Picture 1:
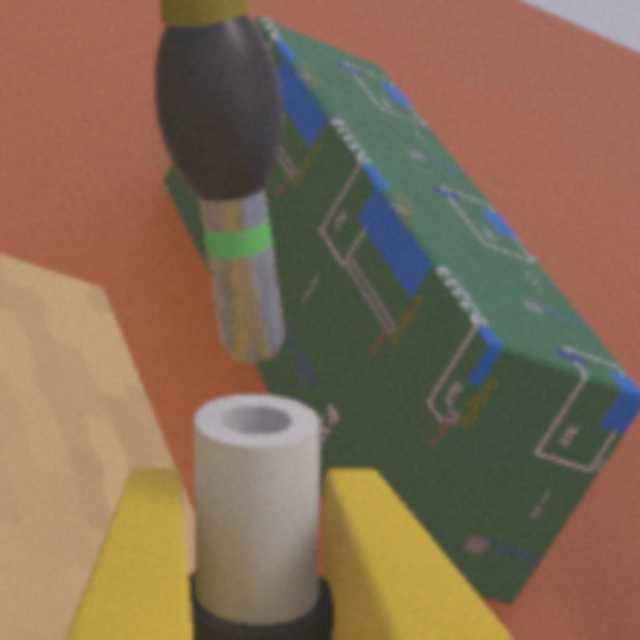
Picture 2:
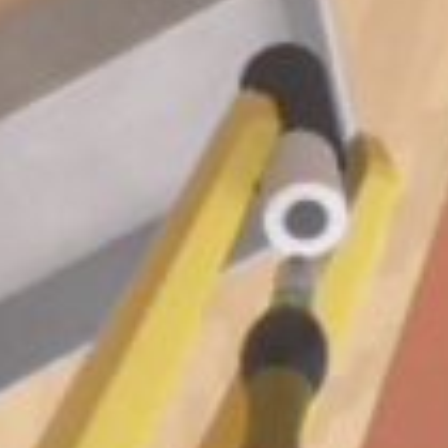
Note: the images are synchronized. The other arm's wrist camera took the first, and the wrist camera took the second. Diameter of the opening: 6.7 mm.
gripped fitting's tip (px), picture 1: (254, 351)
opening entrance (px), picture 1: (256, 420)
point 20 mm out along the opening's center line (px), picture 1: (256, 208)
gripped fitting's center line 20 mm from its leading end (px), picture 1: (223, 139)
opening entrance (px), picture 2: (306, 220)
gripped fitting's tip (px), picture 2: (297, 267)
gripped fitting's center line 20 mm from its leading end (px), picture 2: (286, 344)
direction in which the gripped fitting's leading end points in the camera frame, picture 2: [0.17, -0.60, 0.78]
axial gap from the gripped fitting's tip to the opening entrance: 0.0078 m
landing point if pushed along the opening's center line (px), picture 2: (293, 239)
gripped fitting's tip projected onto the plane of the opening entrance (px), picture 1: (255, 435)
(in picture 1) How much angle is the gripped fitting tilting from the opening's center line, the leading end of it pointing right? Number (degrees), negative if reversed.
8
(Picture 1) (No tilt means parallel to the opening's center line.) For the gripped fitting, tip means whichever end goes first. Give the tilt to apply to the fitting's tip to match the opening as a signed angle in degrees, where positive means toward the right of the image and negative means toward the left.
-8°
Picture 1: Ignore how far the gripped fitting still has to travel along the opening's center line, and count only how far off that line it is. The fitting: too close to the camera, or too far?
Too close
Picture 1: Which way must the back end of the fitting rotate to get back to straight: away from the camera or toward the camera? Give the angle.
Away from the camera, 3°
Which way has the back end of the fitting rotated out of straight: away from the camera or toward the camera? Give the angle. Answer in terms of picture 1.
Toward the camera, 3°
